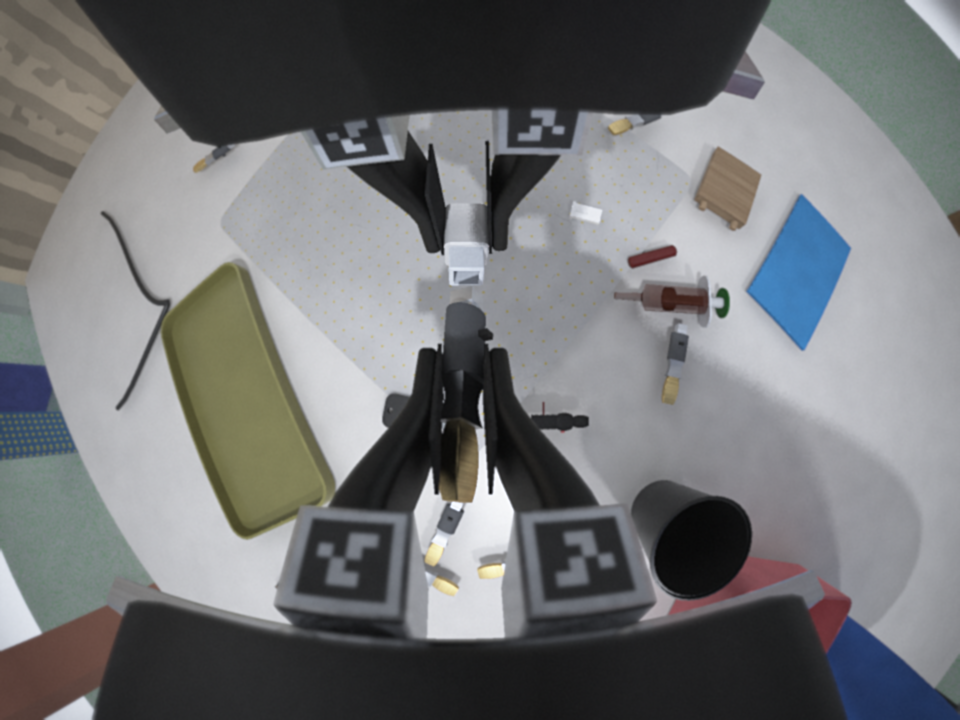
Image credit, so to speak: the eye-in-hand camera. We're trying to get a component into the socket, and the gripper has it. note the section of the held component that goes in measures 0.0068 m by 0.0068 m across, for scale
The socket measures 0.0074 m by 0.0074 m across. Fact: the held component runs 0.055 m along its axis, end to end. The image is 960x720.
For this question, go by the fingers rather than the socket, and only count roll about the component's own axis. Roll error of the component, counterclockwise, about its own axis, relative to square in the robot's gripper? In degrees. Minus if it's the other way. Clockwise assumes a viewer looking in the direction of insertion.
29
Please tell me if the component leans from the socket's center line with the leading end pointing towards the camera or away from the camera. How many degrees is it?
4 deg away
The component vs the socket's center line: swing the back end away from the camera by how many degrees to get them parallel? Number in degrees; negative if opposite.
4
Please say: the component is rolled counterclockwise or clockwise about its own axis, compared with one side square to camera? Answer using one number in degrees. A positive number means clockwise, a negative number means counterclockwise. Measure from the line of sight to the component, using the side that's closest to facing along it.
-30
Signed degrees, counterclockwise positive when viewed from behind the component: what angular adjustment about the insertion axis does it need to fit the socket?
-29
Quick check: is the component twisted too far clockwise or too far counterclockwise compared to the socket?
counterclockwise
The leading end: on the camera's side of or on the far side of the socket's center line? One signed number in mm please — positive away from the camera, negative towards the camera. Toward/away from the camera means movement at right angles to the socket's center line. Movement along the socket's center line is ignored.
-4
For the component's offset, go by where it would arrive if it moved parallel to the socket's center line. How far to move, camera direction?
4 mm away from the camera.
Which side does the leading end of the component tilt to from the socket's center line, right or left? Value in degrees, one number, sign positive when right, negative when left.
3
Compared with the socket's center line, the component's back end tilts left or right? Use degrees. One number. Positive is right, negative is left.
-3
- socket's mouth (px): (466, 277)
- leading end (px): (467, 294)
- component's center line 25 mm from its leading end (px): (463, 378)
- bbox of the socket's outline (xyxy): [453, 271, 479, 284]
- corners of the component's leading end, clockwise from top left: (450, 290), (472, 284), (483, 297), (462, 302)
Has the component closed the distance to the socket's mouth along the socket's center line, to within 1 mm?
no
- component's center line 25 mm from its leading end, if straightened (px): (467, 381)
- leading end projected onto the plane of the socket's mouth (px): (467, 270)
